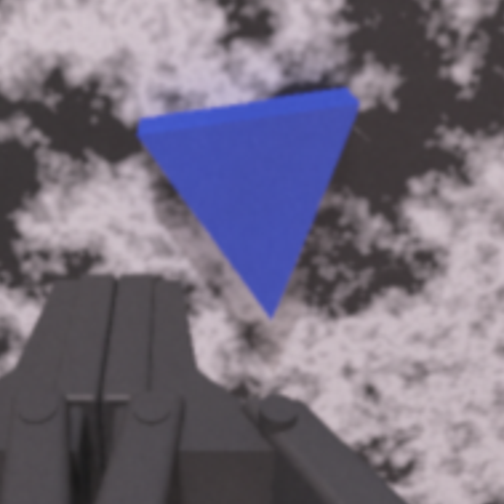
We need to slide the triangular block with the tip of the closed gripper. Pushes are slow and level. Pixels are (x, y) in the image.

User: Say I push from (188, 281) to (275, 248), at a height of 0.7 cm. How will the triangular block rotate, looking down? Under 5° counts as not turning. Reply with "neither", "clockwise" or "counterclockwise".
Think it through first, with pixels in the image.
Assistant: In the image, it goes mostly right.
The center of mass is at (253, 181).
The push's line passes below the center of mass.
Pushing right, below the center of mass, turns it counterclockwise.
Answer: counterclockwise
